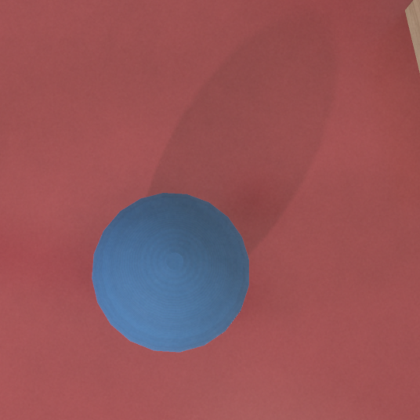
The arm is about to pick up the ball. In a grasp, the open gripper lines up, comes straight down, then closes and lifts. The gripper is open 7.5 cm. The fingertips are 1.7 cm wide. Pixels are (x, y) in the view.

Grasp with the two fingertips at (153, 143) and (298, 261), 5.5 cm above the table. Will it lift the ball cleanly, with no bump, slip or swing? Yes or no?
No
